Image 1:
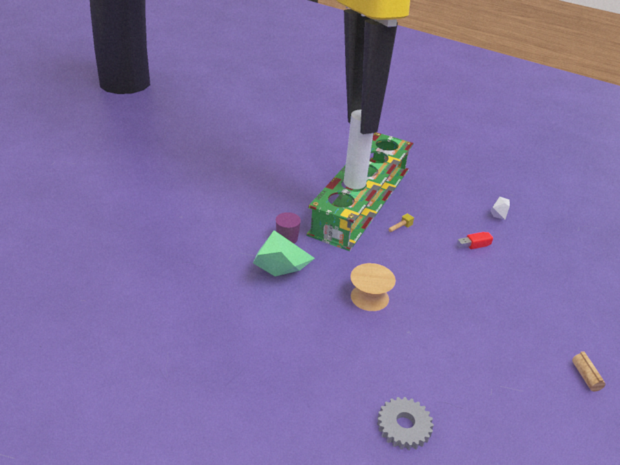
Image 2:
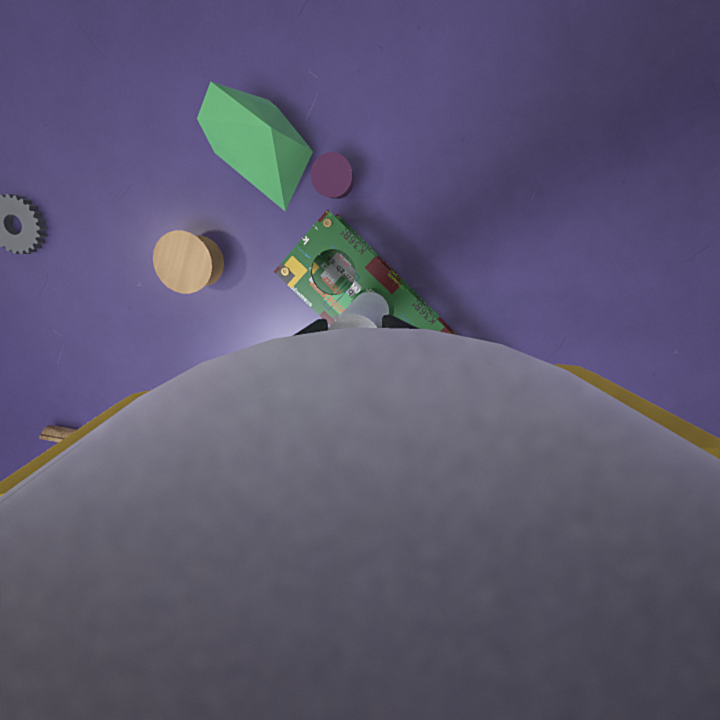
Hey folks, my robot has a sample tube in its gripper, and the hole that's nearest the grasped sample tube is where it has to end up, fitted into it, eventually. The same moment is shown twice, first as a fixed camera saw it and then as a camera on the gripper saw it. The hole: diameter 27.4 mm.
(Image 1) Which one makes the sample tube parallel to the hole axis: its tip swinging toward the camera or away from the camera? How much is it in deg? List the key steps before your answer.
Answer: If it were straight, the sample tube would be seen about 57° from end-on
It's seen about 57° from end-on
Its back end leans 57 - 57 = 0°
Final answer: 0 degrees
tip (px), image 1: [354, 183]
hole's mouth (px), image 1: [354, 184]
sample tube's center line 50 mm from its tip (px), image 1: [360, 142]
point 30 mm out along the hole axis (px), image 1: [357, 160]
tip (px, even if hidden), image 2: [369, 311]
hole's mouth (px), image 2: [371, 310]
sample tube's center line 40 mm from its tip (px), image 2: [363, 323]
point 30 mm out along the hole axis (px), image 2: [367, 319]
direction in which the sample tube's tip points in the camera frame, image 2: [0.11, -0.27, 0.96]
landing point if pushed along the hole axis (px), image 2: [370, 310]
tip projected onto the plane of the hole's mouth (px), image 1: [354, 184]
